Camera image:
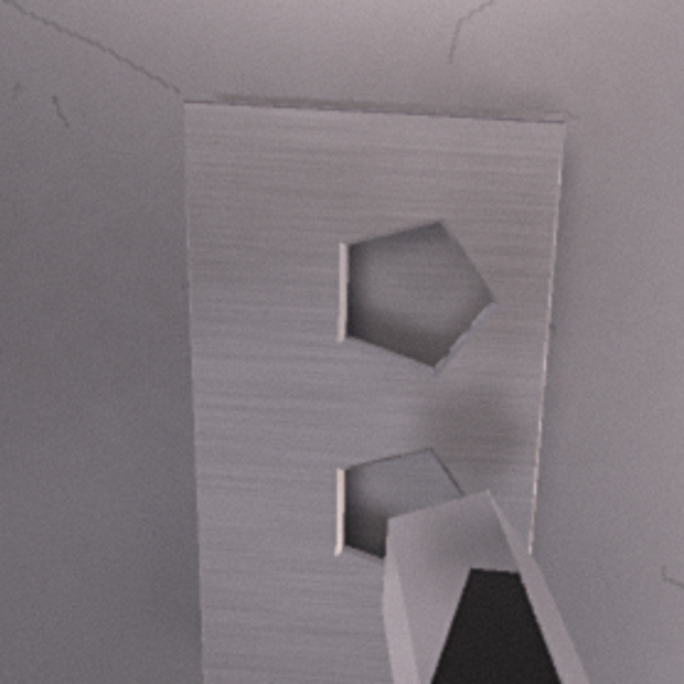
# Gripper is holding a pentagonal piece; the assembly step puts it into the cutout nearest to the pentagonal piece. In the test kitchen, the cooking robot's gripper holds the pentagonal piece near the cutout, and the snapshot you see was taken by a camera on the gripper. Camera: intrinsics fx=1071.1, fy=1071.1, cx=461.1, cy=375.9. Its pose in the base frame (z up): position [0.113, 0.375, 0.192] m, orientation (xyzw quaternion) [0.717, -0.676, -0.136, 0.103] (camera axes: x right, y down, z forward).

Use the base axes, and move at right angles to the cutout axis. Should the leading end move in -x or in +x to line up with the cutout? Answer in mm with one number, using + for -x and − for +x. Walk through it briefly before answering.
Move right ≈ -9.8 mm, along [-0.12, -0.99, 0.00]
Move away from the camera ≈ 7.0 mm, along [-0.99, 0.12, 0.00]
x: -9.8 × -0.12 + 7.0 × -0.99 = -5.8 mm
Answer: 5.8

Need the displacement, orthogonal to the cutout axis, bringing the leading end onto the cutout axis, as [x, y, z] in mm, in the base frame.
[-5.8, 10.5, 0.0]

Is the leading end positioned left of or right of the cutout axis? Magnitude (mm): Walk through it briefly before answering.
Leading end at [453, 560], cutout at [403, 517]
Gap along the axis ≈ 25.0 mm
Pushed straight in, it lands at [461, 493]
Its miss has a component of 53.3 px right
Scale that way ≈ 5.46 px/mm
Offset = 53.3 / 5.46 = 9.8 mm
Answer: right, 9.8 mm

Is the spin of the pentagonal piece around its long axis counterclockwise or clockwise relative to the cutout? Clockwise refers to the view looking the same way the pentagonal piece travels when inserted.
clockwise

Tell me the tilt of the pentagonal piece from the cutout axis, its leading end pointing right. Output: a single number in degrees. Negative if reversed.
-12

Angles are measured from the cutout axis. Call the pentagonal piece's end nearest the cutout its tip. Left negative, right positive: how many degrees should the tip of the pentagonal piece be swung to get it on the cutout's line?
12°

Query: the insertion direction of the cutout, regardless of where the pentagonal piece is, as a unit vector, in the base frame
[0.00, 0.00, -1.00]

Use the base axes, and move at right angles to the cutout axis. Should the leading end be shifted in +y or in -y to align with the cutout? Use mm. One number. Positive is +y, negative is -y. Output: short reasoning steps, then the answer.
Move right ≈ -9.8 mm, along [-0.12, -0.99, 0.00]
Move away from the camera ≈ 7.0 mm, along [-0.99, 0.12, 0.00]
y: -9.8 × -0.99 + 7.0 × 0.12 = 10.5 mm
Answer: 10.5

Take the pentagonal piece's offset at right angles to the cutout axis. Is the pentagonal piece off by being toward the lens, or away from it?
Toward the lens, 7.0 mm.

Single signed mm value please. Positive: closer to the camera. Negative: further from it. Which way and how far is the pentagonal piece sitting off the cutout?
7.0

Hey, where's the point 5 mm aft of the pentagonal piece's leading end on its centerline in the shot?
[457, 576]

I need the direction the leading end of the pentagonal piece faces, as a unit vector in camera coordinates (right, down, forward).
[-0.15, -0.33, 0.93]

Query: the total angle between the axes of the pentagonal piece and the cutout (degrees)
12°
